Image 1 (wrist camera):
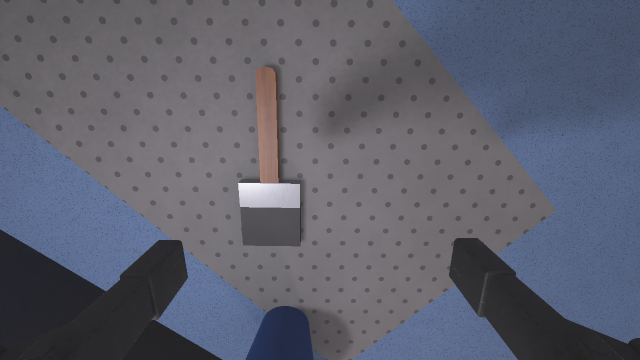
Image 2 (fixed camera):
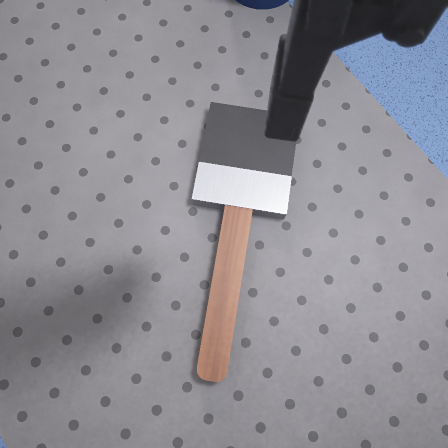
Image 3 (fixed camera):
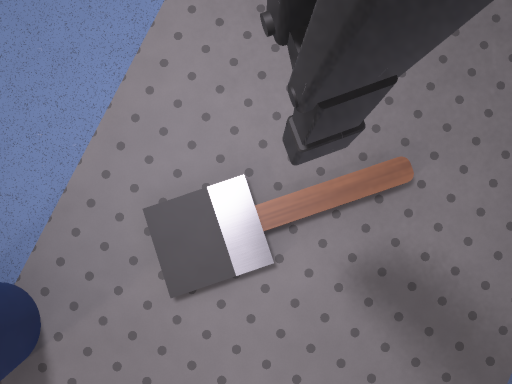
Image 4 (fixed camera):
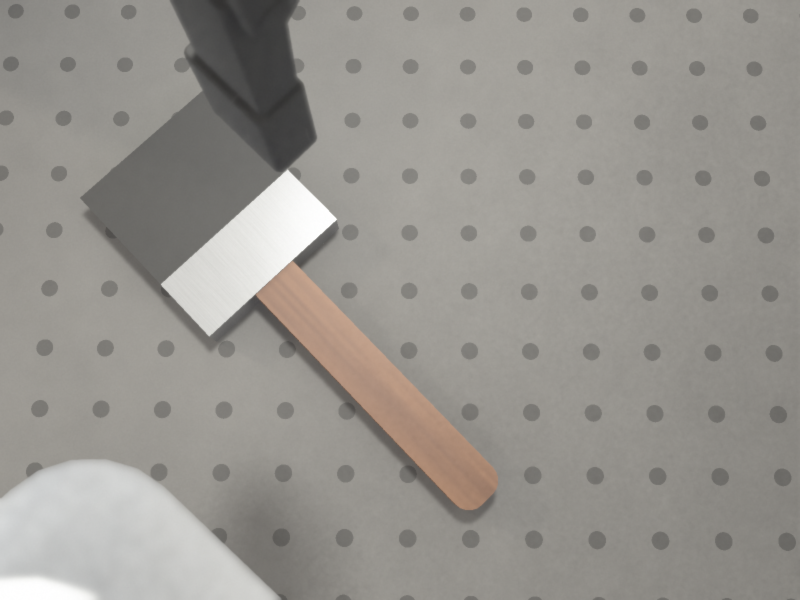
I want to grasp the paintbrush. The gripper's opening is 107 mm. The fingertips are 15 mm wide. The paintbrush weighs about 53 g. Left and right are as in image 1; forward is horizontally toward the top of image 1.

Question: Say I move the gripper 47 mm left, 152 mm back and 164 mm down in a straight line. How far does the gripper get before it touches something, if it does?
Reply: All the way
